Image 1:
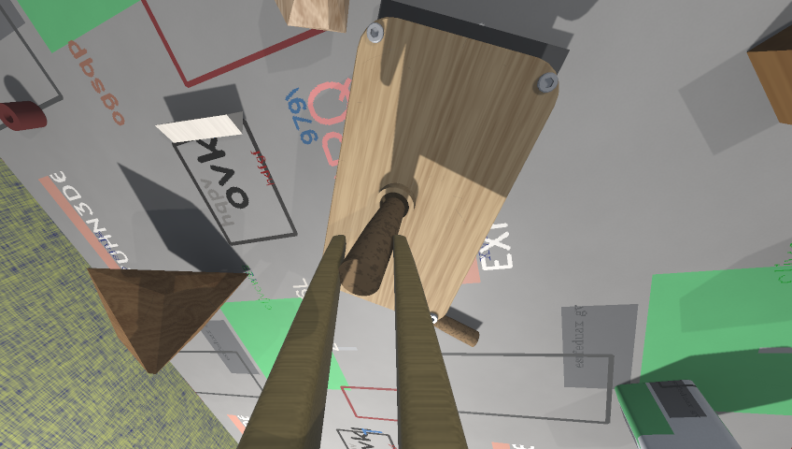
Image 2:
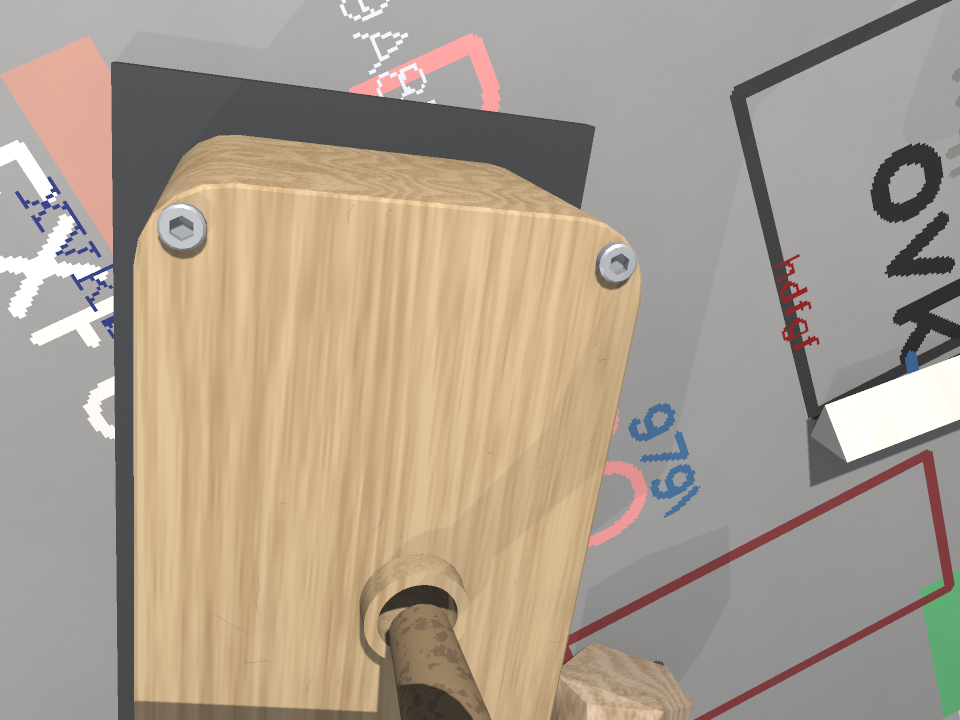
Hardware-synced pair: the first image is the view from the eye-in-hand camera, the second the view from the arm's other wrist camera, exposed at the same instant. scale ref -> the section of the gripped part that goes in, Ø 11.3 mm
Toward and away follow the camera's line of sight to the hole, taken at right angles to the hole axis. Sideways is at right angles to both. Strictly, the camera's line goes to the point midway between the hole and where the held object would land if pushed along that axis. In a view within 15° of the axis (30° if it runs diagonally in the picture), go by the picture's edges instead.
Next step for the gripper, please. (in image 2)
It's lined up and straight, so push it straight in.
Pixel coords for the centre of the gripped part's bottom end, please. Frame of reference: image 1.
(393, 208)
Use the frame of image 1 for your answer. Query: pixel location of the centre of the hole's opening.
(394, 206)
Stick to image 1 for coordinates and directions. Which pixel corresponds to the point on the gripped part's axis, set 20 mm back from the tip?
(381, 233)
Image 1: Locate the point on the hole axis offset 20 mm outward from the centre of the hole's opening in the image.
(382, 230)
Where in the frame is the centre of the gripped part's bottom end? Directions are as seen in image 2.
(419, 629)
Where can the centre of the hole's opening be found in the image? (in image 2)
(418, 619)
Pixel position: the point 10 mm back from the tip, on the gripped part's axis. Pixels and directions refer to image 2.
(432, 677)
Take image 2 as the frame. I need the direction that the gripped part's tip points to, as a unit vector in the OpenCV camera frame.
[-0.25, -0.36, 0.90]
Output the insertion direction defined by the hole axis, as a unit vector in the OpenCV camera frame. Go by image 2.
[-0.25, -0.36, 0.90]
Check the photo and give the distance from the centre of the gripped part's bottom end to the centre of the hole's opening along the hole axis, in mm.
2
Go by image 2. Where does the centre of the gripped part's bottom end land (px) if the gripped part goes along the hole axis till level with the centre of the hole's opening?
(416, 620)
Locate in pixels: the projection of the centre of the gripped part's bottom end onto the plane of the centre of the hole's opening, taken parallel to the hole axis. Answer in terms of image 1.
(394, 205)
